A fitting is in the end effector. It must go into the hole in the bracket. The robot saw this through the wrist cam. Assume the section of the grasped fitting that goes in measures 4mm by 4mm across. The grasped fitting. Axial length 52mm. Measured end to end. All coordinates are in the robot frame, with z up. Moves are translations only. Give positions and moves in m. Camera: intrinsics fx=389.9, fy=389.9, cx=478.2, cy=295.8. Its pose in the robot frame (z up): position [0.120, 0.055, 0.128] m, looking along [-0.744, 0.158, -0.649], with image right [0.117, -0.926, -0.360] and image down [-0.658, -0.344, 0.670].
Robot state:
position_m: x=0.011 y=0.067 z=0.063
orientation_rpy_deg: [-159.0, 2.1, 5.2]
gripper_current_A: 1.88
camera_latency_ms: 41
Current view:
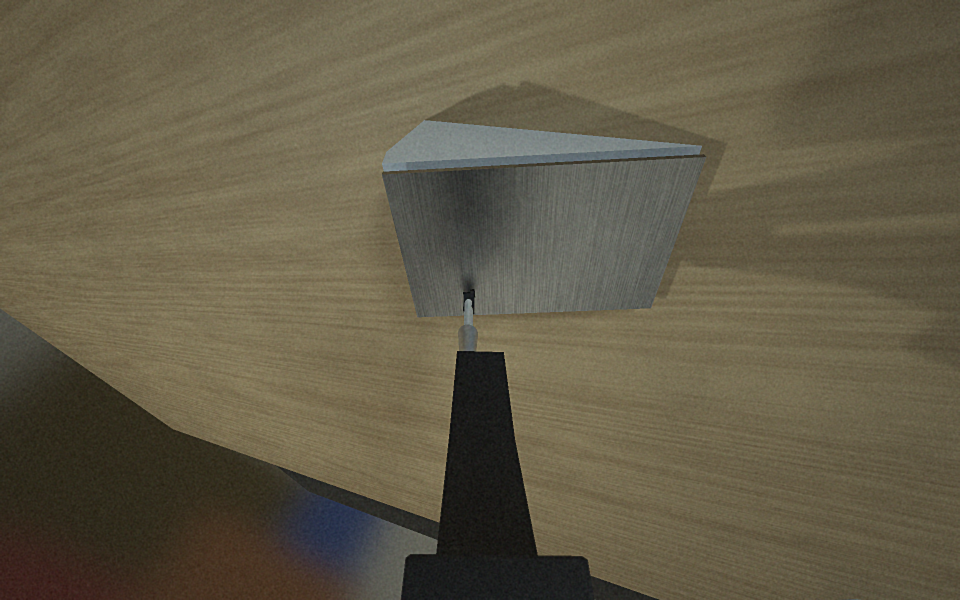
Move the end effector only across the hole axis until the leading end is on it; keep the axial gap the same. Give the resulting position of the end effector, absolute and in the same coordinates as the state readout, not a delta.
x=0.011 y=0.067 z=0.063
